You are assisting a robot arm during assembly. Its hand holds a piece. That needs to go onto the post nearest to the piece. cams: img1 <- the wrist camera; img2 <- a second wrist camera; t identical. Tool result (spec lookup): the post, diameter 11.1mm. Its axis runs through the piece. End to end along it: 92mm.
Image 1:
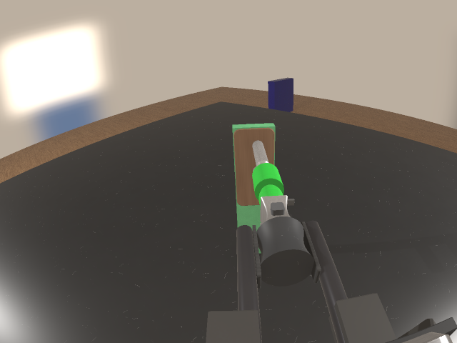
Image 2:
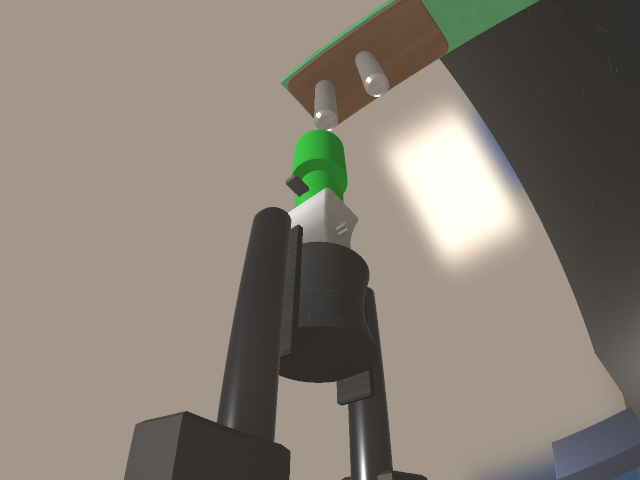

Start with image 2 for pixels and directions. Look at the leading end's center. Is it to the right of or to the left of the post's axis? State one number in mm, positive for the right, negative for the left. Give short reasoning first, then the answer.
Leading end at [319, 151], post at [326, 122]
Gap along the axis ≈ 21.9 mm
Pushed straight on, it lands at [319, 128]
Its miss has a component of 6.8 px to the left
Scale that way ≈ 2.18 px/mm
Offset = 6.8 / 2.18 = 3.1 mm
Answer: -3.1
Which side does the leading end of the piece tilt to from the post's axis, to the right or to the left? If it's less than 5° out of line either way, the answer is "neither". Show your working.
Leading end at [319, 151]
50 mm back along its center line: [319, 232]
If it were straight, that would be at [319, 232]
The difference has a component of 0.0 px to the right
At about 3.37 px/mm, that's 0.0 / 3.37 = 0.0 mm
Its rear end leans asin(0.0 / 50) = 0° that way
Answer: neither
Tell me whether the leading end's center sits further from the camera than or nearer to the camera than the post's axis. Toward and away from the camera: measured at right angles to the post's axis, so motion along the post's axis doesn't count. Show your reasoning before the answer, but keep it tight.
Image 2: leading end at [319, 151], post at [326, 122]
Image 1: leading end at [265, 174], post at [263, 167]
Let g be the gap along the axis, d the offset away from image 2's camera, and s the offset to the right in image 2
s ≈ -3.1 mm
In image 2 it looks 11.9 mm out along the axis: 0.4 g + 0.91 d + 0.02 s = 11.9
In image 1 it looks 6.0 mm out along the axis: 0.46 g - 0.68 d + 0.56 s = 6.0
Solving: g = 22.0 mm, d = 3.5 mm
Answer: Further
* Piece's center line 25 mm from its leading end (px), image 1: [269, 192]
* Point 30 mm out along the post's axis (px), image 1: [267, 185]
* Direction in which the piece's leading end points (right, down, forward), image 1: [0.01, -0.46, 0.89]
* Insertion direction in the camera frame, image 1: [0.01, -0.46, 0.89]
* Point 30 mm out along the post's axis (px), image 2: [327, 153]
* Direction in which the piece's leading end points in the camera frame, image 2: [0.00, -0.68, 0.73]
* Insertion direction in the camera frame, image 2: [0.00, -0.68, 0.73]
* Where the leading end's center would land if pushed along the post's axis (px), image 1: [262, 162]
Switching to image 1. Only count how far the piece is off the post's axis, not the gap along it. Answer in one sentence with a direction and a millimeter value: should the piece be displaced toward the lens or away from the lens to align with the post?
It should be displaced 4.6 mm away from the lens.
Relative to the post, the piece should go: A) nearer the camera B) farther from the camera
B
